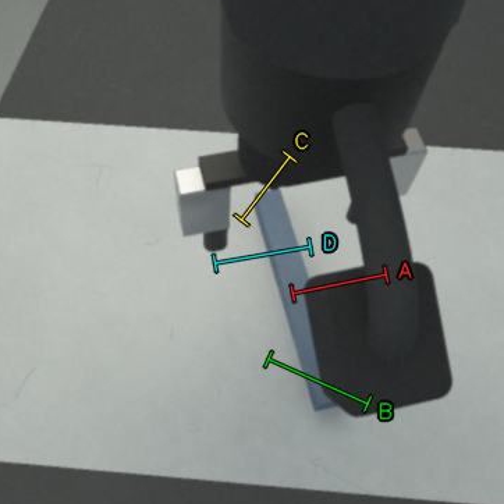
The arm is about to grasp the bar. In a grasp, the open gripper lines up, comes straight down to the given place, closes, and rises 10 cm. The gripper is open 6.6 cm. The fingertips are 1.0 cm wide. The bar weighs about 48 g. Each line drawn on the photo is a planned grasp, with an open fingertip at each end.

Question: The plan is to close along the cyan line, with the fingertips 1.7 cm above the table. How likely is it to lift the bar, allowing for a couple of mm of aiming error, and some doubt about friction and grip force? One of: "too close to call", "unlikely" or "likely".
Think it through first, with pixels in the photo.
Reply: Open fingertips: (215, 263) and (310, 246)
Way in: clear.
The fingers overlap it by 0.2 cm from their tips.
They meet a corner or a slope.
That's too steep for friction to hold.
Answer: unlikely
